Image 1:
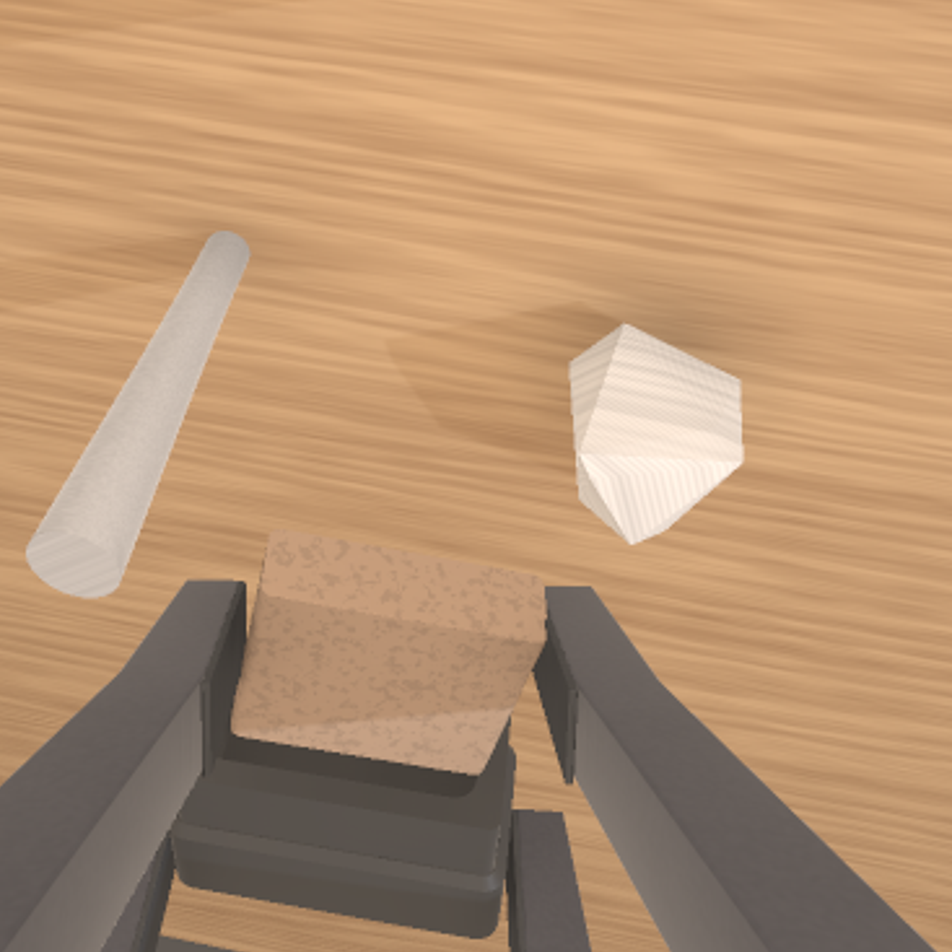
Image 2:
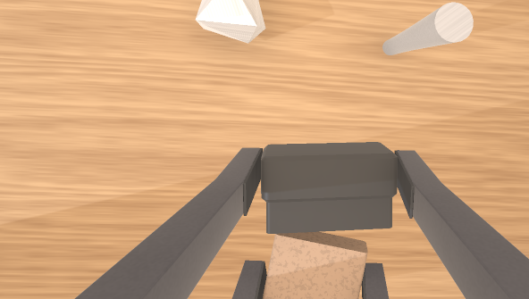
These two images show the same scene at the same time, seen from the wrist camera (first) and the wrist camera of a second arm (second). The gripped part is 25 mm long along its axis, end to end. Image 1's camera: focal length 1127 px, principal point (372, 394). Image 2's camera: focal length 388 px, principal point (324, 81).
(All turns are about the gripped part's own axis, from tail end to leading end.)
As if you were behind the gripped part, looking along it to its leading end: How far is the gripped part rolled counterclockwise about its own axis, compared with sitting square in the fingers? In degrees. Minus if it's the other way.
-2
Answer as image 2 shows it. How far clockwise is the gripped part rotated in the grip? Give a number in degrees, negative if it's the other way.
-2
